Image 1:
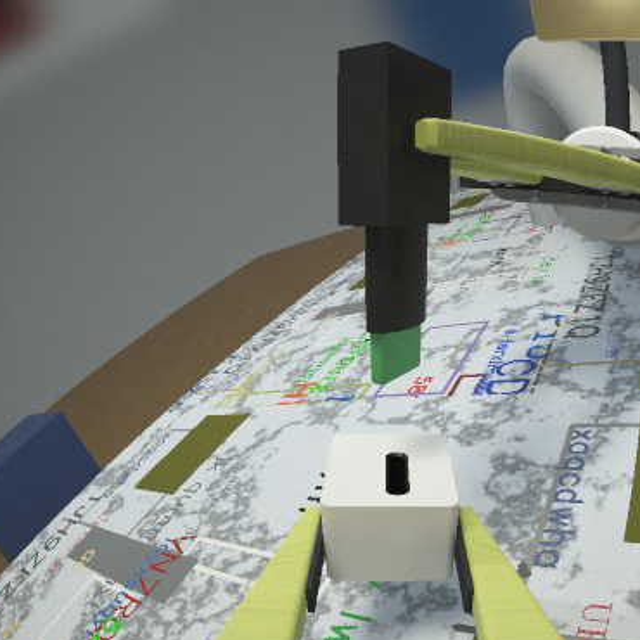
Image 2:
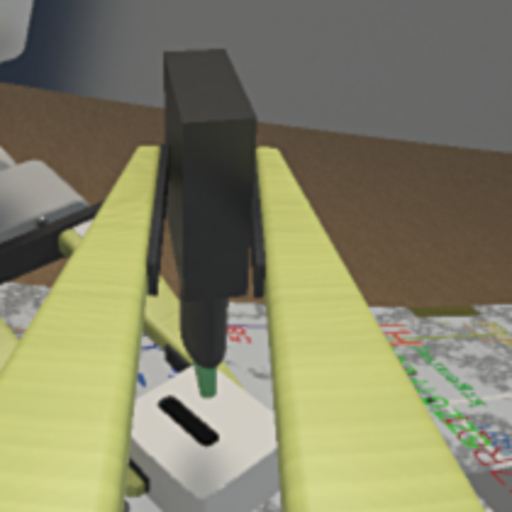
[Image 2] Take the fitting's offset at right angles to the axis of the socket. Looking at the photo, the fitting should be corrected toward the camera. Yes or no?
No
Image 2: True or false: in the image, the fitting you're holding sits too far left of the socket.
False
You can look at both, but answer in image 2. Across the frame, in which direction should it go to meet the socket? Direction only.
left
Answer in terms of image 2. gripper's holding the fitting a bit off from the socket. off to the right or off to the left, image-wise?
to the right
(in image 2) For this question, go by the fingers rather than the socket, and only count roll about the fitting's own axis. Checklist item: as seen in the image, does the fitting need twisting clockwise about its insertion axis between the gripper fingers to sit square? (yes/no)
Yes
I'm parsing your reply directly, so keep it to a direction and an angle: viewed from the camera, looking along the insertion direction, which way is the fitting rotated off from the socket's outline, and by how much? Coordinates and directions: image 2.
clockwise 32°
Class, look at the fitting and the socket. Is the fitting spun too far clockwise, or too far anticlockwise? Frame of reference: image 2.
clockwise
